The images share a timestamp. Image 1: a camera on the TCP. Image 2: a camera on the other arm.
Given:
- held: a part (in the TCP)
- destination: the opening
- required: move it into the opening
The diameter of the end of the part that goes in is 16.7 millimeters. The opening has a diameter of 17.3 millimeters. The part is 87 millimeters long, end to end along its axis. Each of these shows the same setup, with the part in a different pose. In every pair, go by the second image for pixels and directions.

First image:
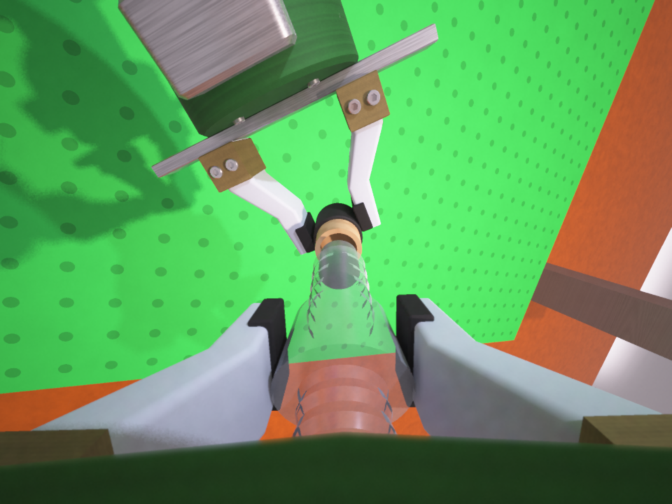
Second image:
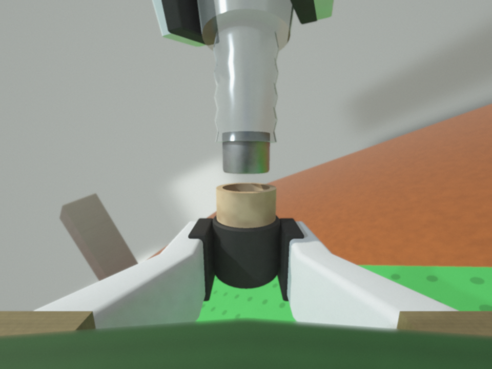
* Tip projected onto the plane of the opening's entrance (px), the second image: (246, 187)

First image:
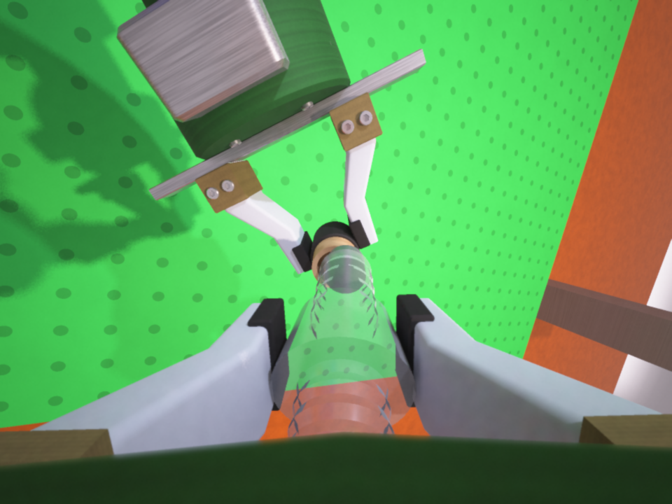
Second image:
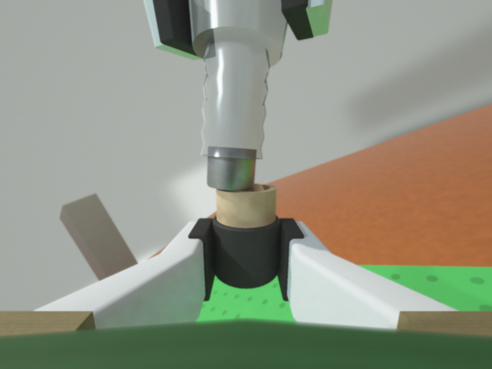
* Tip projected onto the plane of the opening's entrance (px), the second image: (230, 187)

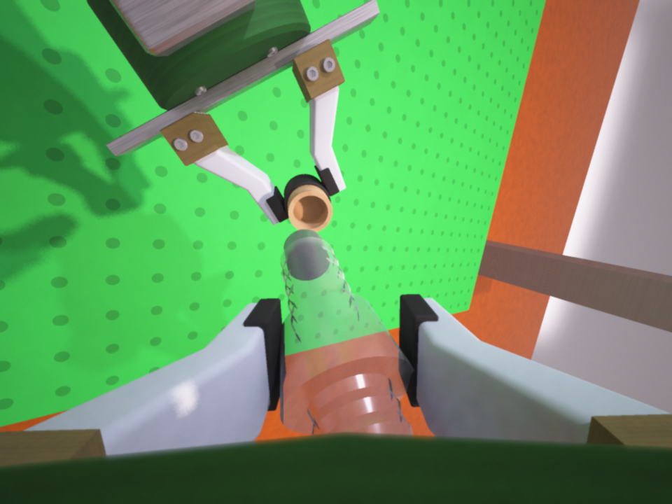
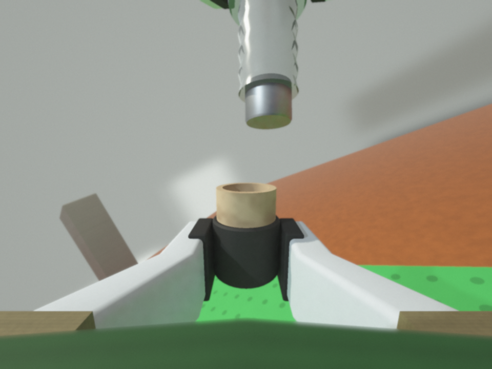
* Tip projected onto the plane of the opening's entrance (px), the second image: (267, 185)
